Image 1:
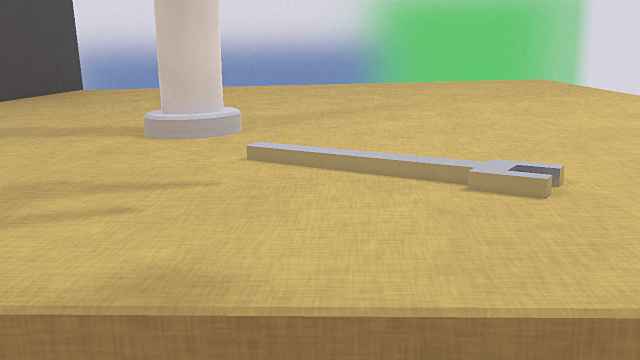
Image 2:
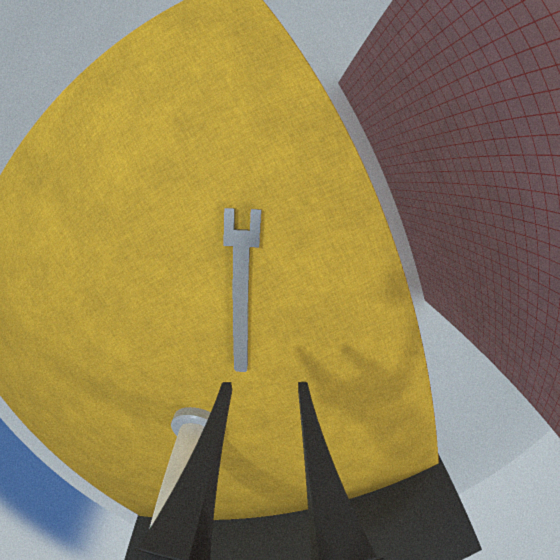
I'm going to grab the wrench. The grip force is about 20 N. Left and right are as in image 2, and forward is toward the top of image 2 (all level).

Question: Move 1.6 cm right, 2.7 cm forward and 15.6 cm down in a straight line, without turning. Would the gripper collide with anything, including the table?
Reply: Yes
